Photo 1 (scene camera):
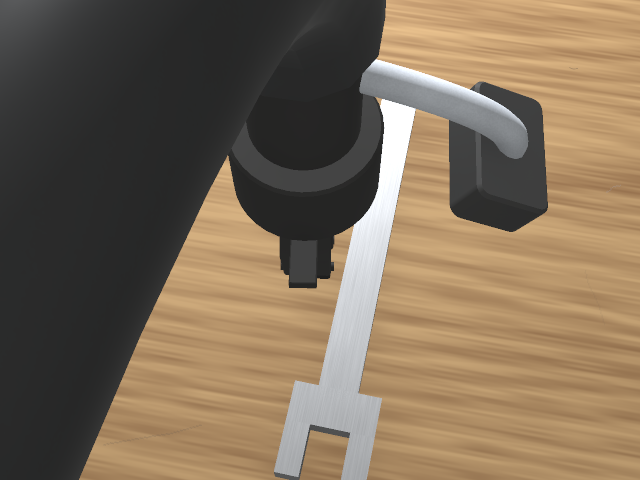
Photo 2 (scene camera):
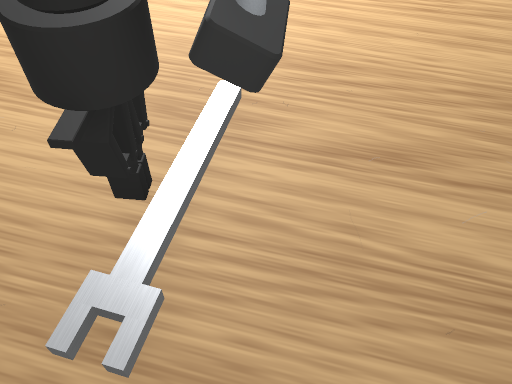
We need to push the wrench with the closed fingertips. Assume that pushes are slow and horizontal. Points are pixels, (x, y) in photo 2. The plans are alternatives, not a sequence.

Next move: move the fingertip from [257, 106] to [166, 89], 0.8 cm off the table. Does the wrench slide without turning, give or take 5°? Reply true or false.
false

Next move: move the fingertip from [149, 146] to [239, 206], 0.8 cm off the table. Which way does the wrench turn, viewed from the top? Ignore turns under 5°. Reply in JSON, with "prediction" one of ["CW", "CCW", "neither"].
{"prediction": "CW"}

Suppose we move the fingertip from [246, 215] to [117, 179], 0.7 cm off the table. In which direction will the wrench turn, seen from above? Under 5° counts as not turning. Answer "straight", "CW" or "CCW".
CCW

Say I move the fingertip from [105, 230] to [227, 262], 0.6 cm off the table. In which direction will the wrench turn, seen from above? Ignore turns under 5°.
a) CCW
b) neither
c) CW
a

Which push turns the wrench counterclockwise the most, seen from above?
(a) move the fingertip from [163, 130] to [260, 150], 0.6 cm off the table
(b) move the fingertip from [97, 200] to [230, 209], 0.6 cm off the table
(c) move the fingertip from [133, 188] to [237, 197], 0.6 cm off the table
(b)

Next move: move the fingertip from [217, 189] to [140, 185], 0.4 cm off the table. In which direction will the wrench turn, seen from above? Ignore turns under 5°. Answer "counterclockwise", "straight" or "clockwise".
counterclockwise

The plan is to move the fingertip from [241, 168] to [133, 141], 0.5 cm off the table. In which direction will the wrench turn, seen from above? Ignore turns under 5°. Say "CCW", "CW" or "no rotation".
CCW
